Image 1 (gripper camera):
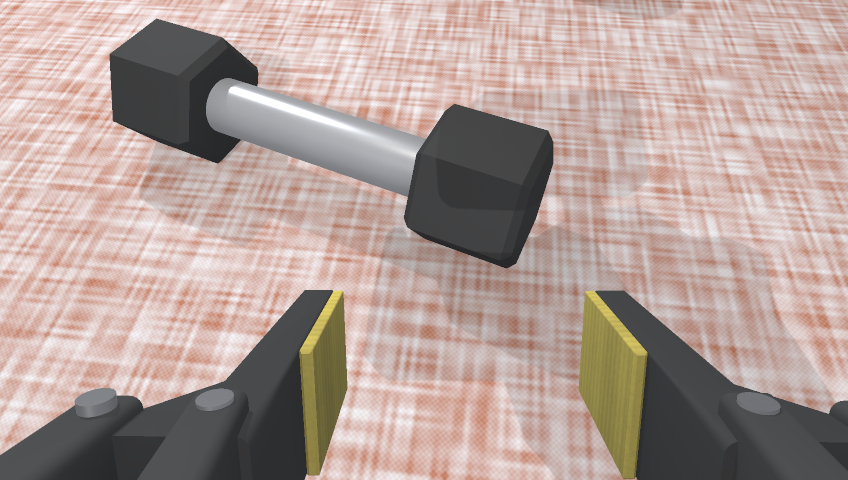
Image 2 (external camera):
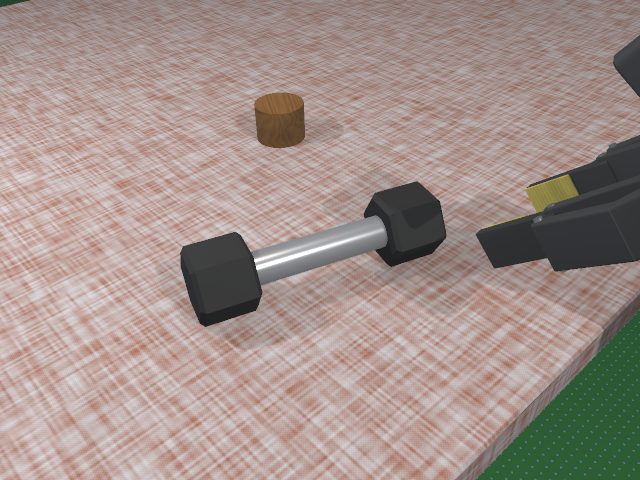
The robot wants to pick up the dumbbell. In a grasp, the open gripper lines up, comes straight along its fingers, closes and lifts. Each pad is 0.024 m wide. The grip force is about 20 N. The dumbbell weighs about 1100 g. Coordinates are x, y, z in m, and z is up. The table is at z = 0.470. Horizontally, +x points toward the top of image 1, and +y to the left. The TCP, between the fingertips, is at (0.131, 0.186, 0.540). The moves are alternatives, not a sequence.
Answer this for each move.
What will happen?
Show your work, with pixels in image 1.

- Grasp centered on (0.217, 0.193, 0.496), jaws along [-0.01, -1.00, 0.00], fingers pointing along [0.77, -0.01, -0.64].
Open fingertips: (362, 187) and (499, 186)
Their height above the table: 0.026 m
Way in: a finger hits the dumbbell at (521, 184).
Answer: A finger hits the dumbbell on the way in.

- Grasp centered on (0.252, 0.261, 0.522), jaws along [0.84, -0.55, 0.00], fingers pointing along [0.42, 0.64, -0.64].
Open fingertips: (200, 115) and (296, 42)
Their height above the table: 0.052 m
Way in: clear.
Between the pads: nothing. They close 0.009 m to the side of it.
Answer: The fingers miss it, and close on air.
